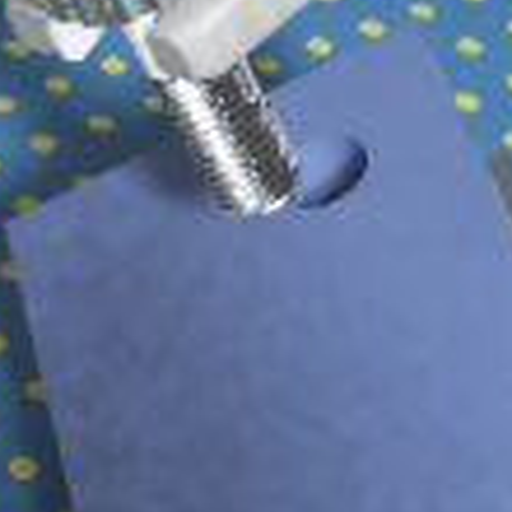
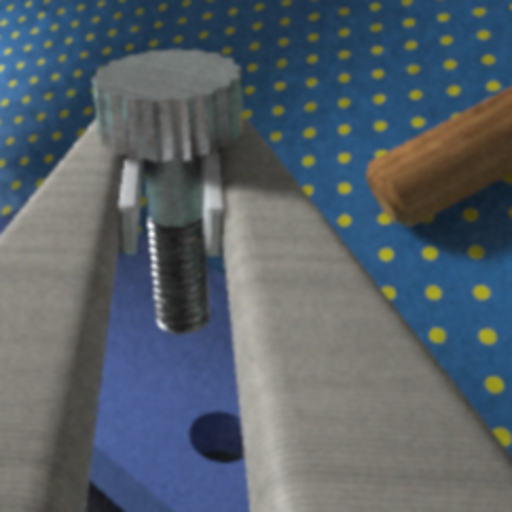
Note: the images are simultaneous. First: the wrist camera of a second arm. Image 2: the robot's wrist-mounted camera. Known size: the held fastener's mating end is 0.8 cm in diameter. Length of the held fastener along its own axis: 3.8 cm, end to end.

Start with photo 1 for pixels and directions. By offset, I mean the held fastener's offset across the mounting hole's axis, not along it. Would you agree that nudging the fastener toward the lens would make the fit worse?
Yes

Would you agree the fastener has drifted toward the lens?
Yes

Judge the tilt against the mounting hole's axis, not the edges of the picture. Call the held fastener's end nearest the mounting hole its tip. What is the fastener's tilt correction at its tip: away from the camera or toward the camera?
The tip needs 2° toward the camera.

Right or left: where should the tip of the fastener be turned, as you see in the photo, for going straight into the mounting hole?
right

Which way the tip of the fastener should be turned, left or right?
It should be turned to the right.

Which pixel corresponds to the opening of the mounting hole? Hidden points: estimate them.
(322, 171)

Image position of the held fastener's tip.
(258, 185)

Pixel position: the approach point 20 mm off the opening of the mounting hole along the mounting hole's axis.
(229, 26)

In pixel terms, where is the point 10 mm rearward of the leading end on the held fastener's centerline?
(219, 108)

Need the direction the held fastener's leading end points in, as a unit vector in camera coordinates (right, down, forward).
[0.47, 0.69, 0.55]

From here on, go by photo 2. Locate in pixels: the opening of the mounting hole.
(221, 436)

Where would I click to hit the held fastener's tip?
(183, 318)

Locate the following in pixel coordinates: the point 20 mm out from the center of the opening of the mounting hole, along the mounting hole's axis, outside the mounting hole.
(226, 308)

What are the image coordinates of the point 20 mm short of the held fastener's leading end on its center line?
(174, 196)

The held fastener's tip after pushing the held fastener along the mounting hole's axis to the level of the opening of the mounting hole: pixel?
(182, 382)

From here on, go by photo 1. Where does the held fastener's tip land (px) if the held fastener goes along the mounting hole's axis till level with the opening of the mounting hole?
(311, 264)

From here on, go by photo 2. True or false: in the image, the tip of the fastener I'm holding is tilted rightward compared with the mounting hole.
True

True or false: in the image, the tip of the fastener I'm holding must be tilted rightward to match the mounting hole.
False
